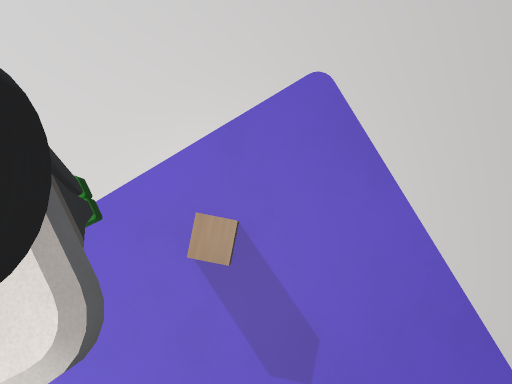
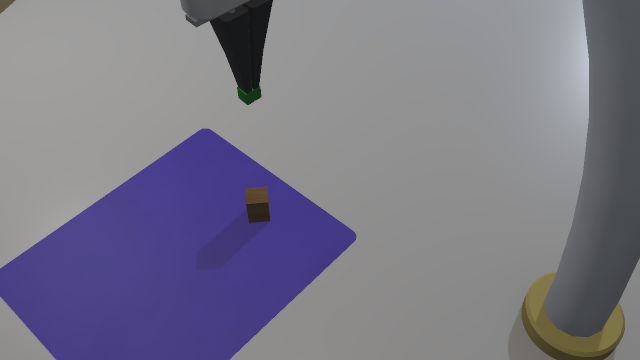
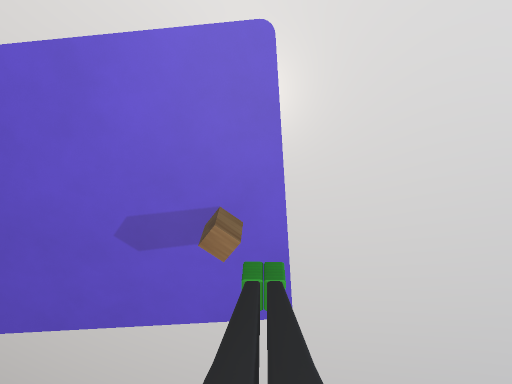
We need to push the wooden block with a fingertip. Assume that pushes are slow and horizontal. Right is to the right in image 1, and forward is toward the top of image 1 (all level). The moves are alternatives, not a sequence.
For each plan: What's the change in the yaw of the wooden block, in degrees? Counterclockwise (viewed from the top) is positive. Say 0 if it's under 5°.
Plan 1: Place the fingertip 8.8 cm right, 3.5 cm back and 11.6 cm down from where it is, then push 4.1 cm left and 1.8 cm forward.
-52
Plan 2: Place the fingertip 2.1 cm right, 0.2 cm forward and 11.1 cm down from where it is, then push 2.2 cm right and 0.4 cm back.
-39
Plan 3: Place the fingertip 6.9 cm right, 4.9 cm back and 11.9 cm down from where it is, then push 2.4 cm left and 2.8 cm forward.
-16
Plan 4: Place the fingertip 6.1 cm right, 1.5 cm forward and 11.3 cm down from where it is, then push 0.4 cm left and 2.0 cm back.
-34
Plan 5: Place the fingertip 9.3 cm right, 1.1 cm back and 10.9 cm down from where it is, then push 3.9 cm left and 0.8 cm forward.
42
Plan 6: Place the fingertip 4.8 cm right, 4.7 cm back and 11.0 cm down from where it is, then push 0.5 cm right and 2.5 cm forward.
36
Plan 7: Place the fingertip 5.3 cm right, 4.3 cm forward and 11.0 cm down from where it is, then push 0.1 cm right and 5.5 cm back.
-40
